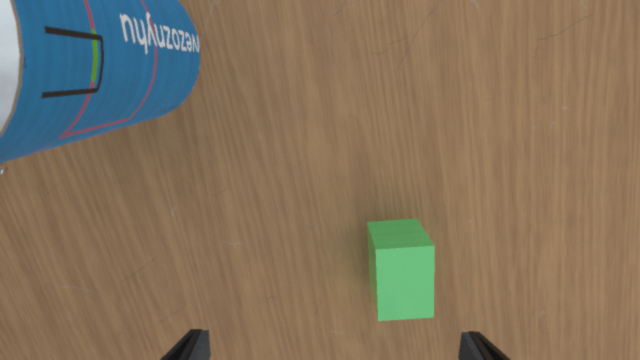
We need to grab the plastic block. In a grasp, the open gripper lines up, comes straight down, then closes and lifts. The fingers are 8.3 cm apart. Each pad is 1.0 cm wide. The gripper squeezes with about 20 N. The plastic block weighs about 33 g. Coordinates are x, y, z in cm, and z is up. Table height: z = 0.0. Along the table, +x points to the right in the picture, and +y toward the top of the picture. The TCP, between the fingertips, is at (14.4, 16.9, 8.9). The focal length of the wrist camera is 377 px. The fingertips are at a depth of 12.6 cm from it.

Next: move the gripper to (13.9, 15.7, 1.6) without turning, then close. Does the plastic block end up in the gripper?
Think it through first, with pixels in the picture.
Open fingertips: (241, 266) and (399, 267)
Their height above the table: 1.6 cm
Way in: a finger hits the plastic block at (410, 276).
Answer: No.

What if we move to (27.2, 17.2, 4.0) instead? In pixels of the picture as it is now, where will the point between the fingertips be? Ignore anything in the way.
(612, 265)

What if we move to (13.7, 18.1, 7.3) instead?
(314, 286)
